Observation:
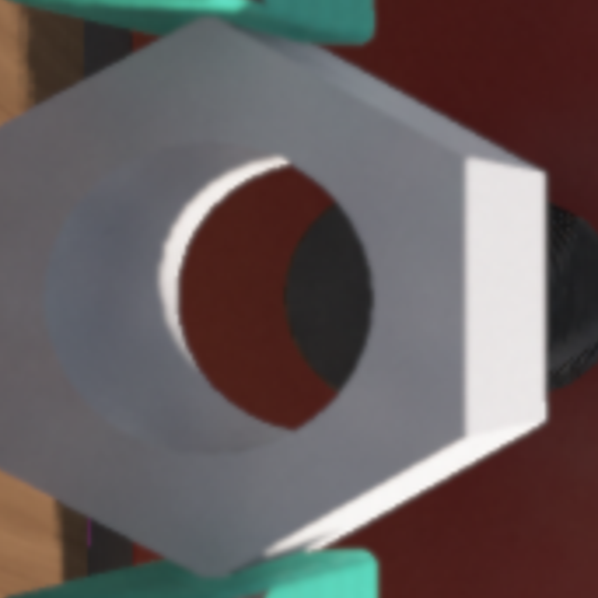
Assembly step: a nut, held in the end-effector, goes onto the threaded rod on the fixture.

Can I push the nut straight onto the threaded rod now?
Yes. It's lined up and straight, so guide it straight on.
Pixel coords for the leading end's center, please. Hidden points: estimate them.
(321, 297)
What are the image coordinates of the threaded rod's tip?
(403, 296)
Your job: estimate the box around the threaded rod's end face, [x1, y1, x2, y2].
[288, 187, 516, 405]
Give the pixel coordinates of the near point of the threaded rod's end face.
(516, 296)
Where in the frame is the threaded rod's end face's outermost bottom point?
(403, 406)
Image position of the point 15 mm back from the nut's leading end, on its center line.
(225, 298)
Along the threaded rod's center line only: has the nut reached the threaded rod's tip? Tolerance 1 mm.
no
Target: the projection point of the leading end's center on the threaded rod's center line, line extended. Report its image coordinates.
(323, 297)
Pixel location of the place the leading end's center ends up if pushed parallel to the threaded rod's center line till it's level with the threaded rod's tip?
(401, 296)
